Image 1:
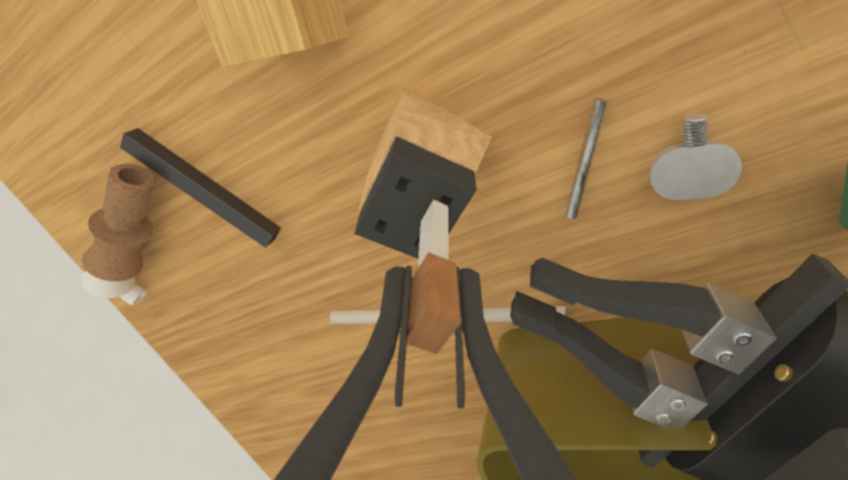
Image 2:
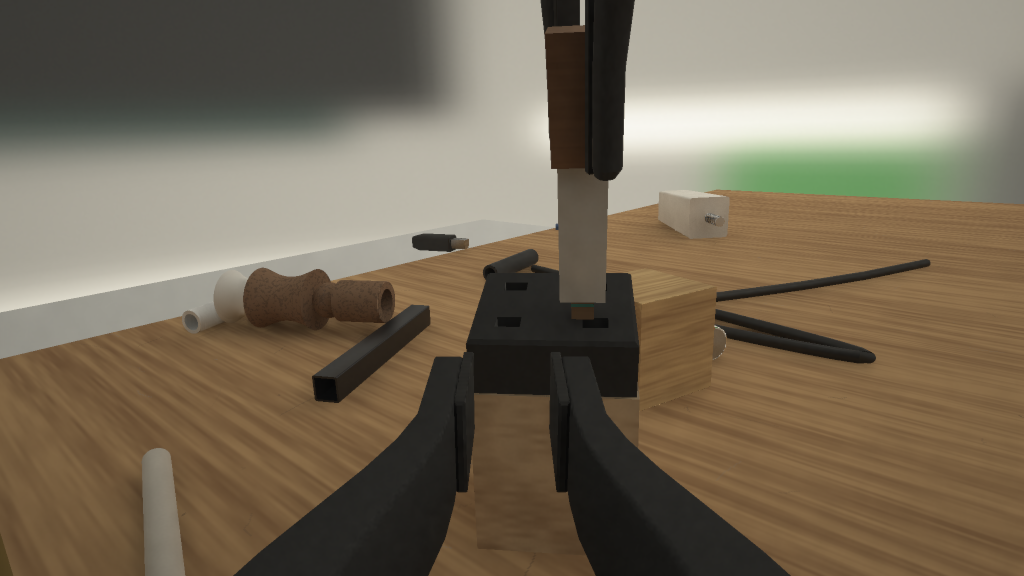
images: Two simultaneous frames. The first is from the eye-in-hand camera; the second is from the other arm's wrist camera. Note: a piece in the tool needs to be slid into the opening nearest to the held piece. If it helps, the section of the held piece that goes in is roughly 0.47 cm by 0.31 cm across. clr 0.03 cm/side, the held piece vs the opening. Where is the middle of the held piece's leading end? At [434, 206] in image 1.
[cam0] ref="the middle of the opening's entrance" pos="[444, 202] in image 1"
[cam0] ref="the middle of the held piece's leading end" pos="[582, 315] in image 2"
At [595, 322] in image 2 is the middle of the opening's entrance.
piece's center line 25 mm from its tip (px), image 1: [433, 252]
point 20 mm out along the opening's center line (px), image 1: [445, 238]
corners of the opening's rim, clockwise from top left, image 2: [582, 317], [608, 318], [608, 328], [582, 327]
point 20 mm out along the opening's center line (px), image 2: [596, 235]
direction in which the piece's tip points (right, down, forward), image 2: [0.06, 0.87, 0.49]
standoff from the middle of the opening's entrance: 0 mm
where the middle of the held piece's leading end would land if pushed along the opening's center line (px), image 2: [582, 316]
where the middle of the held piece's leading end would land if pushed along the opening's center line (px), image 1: [434, 206]
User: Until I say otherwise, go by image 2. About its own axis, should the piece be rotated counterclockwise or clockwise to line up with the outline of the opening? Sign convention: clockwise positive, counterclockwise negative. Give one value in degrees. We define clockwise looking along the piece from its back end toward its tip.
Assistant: 0.0
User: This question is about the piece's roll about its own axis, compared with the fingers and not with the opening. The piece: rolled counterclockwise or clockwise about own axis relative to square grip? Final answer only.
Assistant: clockwise
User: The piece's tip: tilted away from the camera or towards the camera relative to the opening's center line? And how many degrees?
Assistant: 0.2° towards
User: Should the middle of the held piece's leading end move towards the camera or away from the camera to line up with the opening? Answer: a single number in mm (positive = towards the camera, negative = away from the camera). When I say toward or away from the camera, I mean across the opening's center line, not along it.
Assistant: 3
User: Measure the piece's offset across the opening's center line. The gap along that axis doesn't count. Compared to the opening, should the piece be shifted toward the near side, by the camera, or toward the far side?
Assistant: Toward the near side, 3 mm.
